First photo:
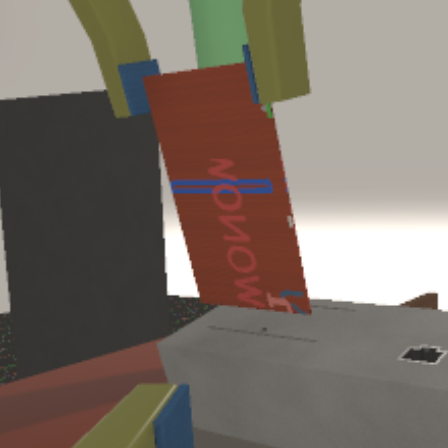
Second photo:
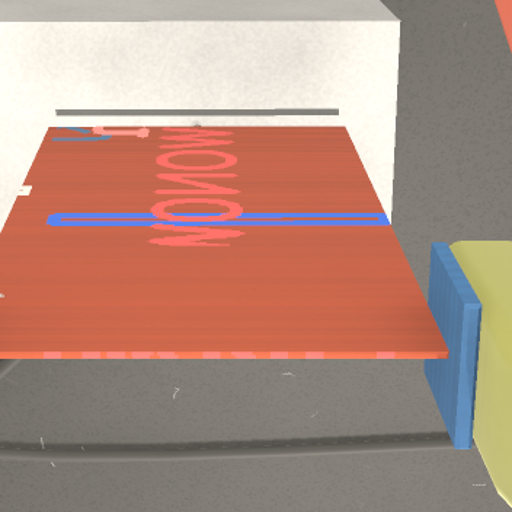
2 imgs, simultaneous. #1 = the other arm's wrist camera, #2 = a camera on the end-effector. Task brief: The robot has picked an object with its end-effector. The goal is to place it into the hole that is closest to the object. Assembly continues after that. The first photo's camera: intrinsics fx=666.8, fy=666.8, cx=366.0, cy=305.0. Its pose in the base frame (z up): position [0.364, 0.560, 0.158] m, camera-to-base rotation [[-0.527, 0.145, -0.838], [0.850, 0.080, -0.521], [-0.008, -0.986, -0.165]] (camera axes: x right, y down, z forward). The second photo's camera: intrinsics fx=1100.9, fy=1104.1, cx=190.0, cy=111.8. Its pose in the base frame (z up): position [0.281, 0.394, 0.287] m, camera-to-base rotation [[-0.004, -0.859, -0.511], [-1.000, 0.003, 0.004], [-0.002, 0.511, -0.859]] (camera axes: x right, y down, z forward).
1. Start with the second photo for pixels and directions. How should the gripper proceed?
It's lined up and straight, so slide it straight in.
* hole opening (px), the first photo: (259, 333)
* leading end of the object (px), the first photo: (253, 308)
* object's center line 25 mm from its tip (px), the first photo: (239, 245)
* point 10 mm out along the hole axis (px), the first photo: (253, 310)
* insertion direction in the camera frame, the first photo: [0.15, 0.91, 0.39]
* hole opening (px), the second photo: (197, 112)
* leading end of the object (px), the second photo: (196, 128)
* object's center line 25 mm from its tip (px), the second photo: (197, 172)
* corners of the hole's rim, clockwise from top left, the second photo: (60, 109), (333, 108), (333, 115), (61, 116)
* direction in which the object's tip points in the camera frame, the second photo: [0.01, -0.27, 0.96]
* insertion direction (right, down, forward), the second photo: [0.00, -0.26, 0.97]
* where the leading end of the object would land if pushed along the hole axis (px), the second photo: (196, 113)
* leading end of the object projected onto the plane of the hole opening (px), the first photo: (259, 333)
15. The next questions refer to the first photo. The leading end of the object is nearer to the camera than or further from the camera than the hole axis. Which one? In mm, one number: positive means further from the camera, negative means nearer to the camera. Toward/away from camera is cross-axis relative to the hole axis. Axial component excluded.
0.0
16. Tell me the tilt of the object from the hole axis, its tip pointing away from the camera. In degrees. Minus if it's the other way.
0
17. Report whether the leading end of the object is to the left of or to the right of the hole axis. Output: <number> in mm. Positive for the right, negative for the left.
0.2
